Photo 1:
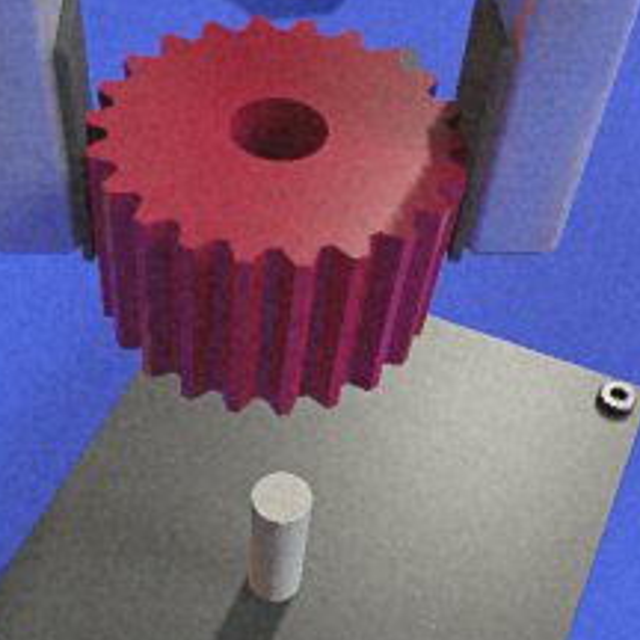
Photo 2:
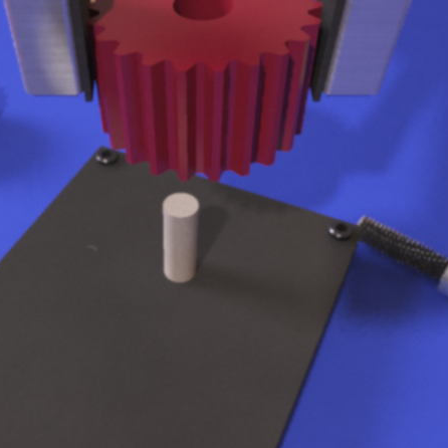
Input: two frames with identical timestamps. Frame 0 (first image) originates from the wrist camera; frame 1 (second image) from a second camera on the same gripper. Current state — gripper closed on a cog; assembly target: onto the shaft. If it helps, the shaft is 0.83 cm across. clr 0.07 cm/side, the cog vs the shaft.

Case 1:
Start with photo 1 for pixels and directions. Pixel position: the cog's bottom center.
[264, 288]
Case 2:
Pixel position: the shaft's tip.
[282, 497]
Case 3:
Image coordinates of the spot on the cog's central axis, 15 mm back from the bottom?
[274, 176]
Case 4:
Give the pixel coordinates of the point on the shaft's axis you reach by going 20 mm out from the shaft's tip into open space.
[291, 405]
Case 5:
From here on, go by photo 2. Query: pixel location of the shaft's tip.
[180, 205]
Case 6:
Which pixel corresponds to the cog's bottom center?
[201, 113]
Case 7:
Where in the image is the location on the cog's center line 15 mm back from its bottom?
[202, 37]
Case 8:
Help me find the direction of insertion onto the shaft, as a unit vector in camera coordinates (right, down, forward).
[0.00, 0.62, 0.79]
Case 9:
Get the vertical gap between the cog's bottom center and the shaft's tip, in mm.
30.7
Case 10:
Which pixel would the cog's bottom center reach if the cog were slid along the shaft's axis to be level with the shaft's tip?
[196, 230]
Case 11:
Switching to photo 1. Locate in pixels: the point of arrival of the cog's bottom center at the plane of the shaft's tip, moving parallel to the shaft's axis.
[256, 447]
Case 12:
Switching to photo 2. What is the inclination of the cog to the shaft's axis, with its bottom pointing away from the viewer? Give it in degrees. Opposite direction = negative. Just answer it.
1
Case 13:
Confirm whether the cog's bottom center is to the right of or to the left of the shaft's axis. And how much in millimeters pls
3.8 mm right
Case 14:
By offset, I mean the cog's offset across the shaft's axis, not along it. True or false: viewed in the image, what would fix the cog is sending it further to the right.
False
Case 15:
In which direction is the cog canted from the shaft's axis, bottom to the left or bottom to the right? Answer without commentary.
right
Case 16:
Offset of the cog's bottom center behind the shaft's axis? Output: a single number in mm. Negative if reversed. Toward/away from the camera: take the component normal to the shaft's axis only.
-8.3
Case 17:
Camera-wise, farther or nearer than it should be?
Nearer
